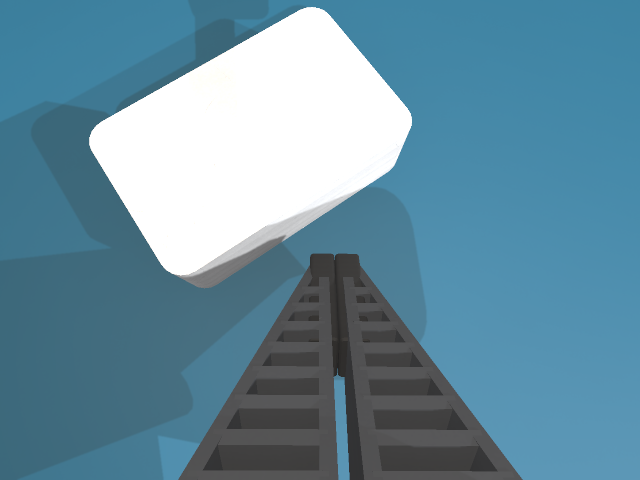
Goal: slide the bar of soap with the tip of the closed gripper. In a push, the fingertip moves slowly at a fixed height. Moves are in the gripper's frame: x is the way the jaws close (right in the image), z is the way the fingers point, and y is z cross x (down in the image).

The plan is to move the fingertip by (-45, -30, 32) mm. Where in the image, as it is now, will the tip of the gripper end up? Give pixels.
(201, 141)

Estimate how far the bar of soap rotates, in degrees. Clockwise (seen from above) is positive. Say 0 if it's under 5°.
41

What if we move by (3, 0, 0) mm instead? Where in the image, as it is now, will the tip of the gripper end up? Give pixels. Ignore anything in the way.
(344, 271)
